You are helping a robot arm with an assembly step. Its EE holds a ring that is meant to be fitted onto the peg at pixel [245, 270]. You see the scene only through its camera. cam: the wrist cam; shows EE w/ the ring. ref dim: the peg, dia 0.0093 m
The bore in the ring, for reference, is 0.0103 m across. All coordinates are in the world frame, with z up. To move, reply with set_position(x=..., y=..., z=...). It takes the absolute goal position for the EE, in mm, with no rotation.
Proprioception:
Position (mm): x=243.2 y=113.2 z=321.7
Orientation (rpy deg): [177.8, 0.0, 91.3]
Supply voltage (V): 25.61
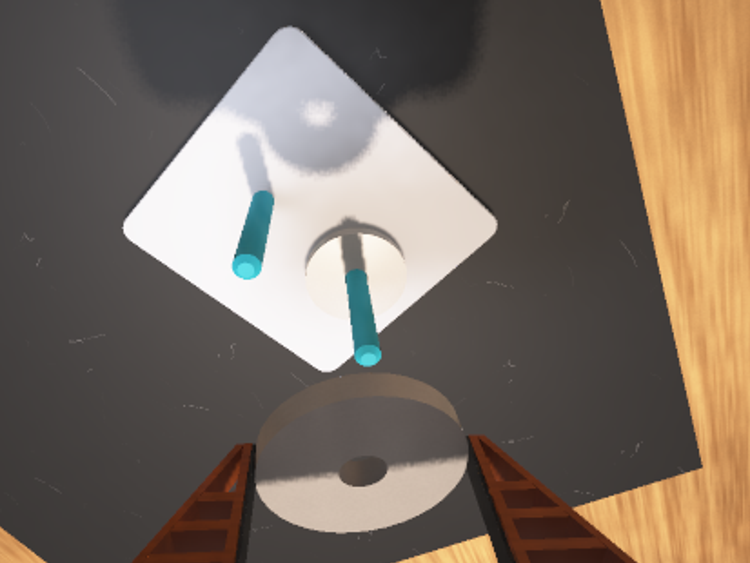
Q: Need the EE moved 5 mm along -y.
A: set_position(x=243.2, y=108.2, z=321.7)
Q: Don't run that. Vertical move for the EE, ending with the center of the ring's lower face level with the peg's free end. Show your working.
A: Now at x=243.2 y=113.2 z=321.7
Move by x=0.0 y=0.0 z=-54.0
x: 243.2 + 0.0 = 243.2
y: 113.2 + 0.0 = 113.2
z: 321.7 - 54.0 = 267.7
Final answer: set_position(x=243.2, y=113.2, z=267.7)
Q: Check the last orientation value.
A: [177.8, 0.0, 91.3]
